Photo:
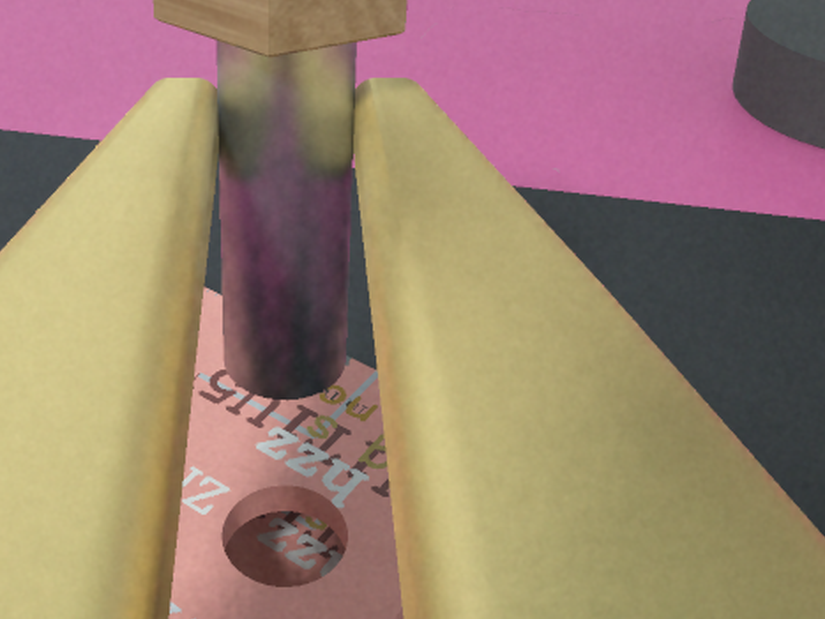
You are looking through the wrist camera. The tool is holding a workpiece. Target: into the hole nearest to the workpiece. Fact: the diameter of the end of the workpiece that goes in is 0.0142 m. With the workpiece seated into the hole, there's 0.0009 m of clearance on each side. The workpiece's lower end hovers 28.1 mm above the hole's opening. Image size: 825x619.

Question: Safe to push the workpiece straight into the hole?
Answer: Yes. It's lined up and straight, so guide it straight in.
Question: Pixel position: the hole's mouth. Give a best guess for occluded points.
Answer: x=284, y=533
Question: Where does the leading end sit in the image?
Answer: x=284, y=357
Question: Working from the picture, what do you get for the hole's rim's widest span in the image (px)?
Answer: 126 px
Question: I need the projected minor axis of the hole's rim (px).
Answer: 101 px
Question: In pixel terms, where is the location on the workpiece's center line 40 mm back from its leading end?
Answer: x=286, y=44
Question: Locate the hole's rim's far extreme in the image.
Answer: x=284, y=485
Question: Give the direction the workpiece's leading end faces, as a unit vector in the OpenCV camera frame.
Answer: [-0.01, 0.90, 0.43]
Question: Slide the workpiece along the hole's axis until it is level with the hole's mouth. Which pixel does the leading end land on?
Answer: x=284, y=532
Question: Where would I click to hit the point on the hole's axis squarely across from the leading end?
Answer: x=284, y=358
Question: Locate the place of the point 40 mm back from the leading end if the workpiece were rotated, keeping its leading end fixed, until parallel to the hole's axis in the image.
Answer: x=284, y=44
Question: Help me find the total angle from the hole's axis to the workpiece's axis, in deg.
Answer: 0 degrees
